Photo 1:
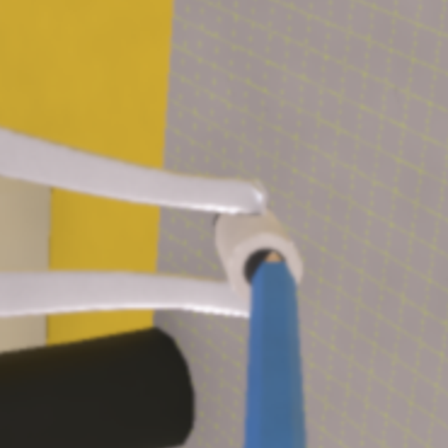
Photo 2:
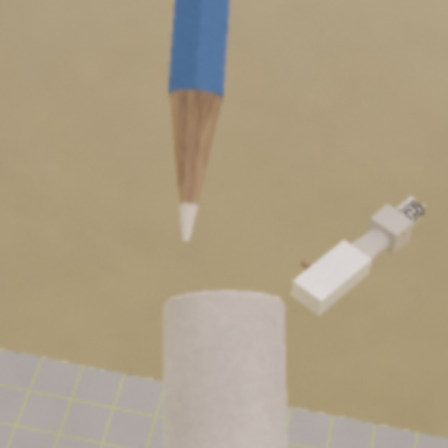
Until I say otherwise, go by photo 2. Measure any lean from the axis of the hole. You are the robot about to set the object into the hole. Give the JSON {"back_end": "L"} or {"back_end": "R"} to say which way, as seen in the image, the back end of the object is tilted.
{"back_end": "R"}

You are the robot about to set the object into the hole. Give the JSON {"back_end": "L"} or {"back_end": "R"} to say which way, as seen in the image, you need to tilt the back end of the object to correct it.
{"back_end": "L"}

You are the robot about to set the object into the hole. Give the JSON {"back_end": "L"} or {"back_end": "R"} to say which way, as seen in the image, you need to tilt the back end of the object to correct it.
{"back_end": "L"}

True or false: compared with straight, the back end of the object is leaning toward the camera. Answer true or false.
true

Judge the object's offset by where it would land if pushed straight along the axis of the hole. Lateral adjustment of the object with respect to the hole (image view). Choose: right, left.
Right
